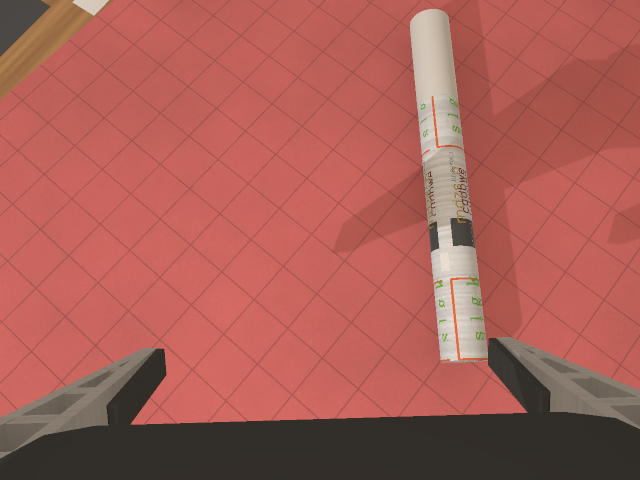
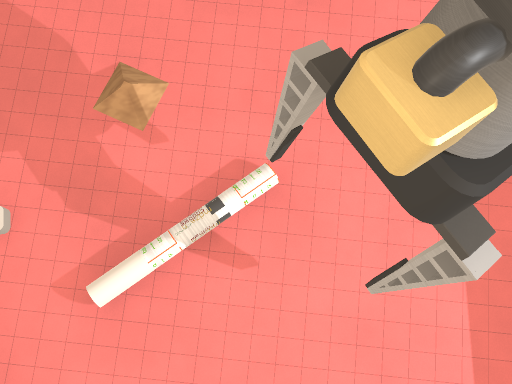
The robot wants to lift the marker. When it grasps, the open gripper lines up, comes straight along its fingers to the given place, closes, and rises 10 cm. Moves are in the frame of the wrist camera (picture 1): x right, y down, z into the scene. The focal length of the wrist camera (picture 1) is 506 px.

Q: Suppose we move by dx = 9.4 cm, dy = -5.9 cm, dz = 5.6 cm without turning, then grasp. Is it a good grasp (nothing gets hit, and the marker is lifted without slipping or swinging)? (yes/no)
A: no

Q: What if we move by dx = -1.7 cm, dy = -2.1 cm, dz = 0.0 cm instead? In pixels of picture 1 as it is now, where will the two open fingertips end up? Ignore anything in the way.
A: (103, 285) and (424, 275)

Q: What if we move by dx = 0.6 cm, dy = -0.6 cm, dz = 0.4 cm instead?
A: (189, 337) and (503, 327)
